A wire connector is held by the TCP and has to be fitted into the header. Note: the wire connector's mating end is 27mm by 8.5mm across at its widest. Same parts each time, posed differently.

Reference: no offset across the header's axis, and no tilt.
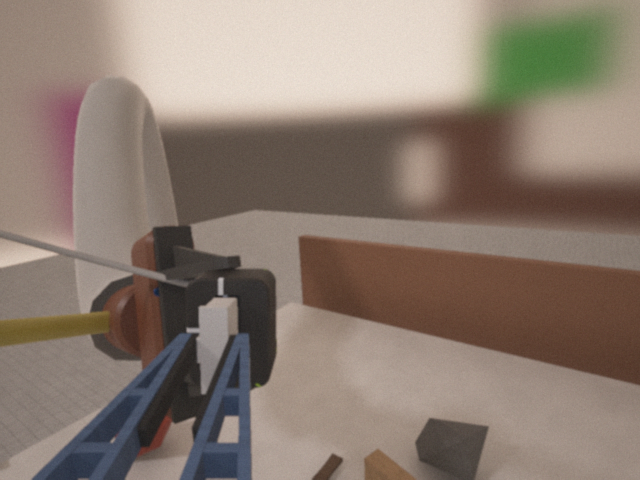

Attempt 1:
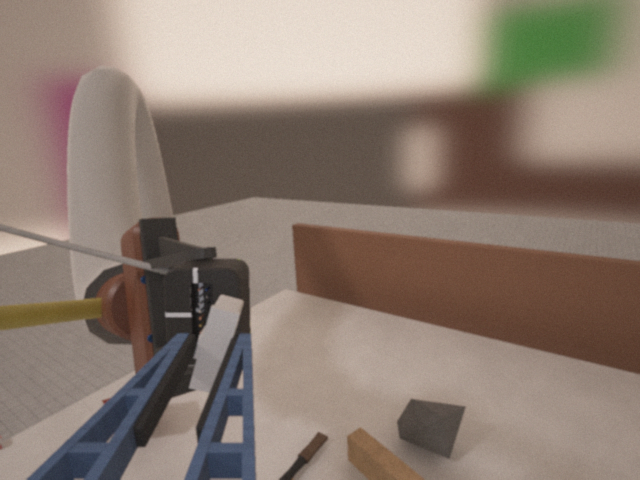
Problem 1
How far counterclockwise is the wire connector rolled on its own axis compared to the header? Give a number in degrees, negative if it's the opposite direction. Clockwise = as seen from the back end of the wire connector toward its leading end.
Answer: -17
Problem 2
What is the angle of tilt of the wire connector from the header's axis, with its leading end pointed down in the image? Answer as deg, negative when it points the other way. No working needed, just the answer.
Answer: -2
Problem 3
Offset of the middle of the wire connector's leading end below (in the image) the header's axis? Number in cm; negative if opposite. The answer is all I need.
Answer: -0.01
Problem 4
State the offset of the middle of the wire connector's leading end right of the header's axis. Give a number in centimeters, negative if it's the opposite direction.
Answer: 1.26
